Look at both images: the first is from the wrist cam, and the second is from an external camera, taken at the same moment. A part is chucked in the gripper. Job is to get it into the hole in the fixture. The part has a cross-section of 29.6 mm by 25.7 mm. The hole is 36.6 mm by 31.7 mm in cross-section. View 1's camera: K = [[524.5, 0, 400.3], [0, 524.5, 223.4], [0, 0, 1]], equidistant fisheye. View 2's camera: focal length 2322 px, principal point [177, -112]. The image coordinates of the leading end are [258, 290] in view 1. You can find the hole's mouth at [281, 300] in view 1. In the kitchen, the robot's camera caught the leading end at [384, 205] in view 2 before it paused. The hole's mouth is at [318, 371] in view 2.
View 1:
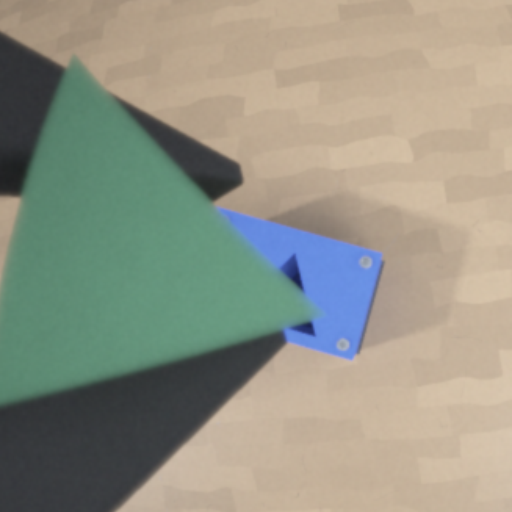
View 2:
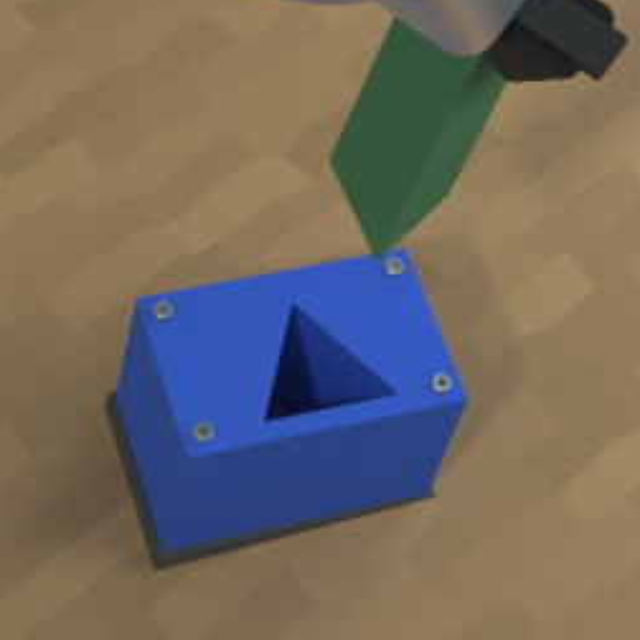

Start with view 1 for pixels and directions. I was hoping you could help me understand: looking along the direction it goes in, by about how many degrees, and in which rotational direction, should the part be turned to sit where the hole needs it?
33° clockwise
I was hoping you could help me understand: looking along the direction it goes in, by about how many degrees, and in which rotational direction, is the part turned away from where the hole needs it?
33° counterclockwise
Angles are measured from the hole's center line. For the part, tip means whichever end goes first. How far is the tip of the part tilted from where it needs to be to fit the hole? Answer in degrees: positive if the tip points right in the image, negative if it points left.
-7°
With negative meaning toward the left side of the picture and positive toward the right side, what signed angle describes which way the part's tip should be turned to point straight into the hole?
+7°
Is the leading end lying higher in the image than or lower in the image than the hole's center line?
higher
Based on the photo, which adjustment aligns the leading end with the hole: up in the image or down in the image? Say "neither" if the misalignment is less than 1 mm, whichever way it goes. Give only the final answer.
down
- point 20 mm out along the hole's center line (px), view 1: [271, 299]
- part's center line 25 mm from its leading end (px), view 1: [248, 288]
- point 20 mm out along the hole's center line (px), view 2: [332, 330]
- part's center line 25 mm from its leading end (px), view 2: [417, 139]
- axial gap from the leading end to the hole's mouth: 68.2 mm
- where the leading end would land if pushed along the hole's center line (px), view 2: [333, 357]
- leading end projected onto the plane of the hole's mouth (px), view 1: [295, 296]
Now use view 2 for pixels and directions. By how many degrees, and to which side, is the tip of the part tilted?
5° to the left
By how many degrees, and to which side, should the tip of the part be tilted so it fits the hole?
5° to the right
